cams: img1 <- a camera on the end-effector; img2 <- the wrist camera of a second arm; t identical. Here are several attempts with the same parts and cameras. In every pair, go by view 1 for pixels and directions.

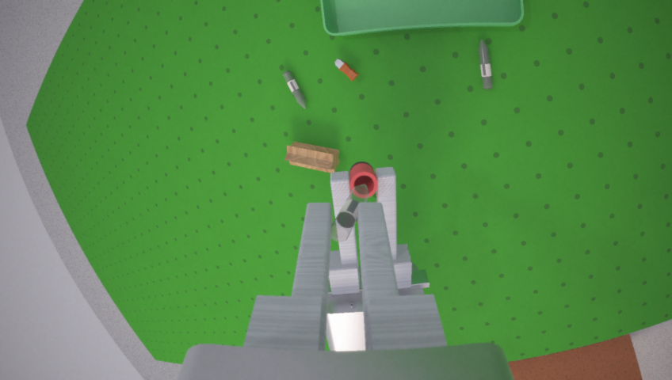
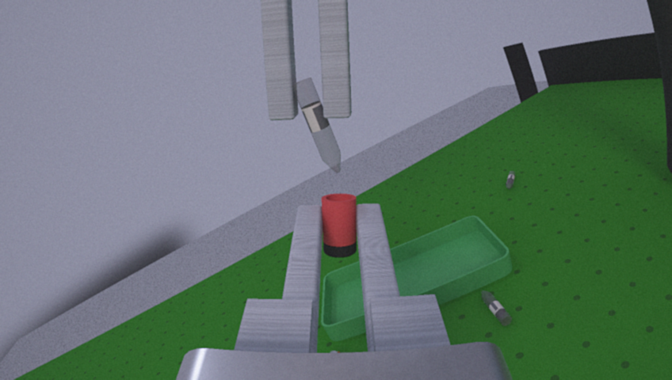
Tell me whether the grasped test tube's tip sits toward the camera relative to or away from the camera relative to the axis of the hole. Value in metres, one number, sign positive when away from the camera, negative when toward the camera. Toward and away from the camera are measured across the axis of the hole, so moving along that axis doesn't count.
-0.0036
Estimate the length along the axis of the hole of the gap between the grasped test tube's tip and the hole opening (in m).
0.0132 m

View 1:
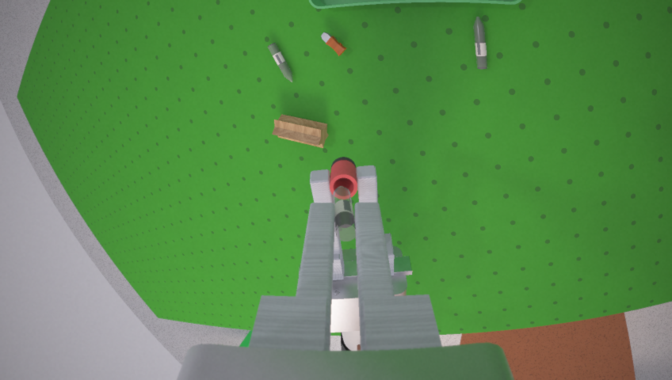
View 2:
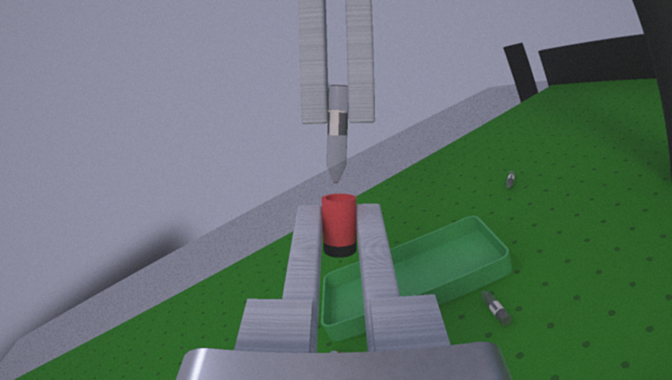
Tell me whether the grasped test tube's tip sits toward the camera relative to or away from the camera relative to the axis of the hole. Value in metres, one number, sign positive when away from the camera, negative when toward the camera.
-0.0032
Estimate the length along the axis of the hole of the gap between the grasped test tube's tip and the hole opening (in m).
0.0073 m
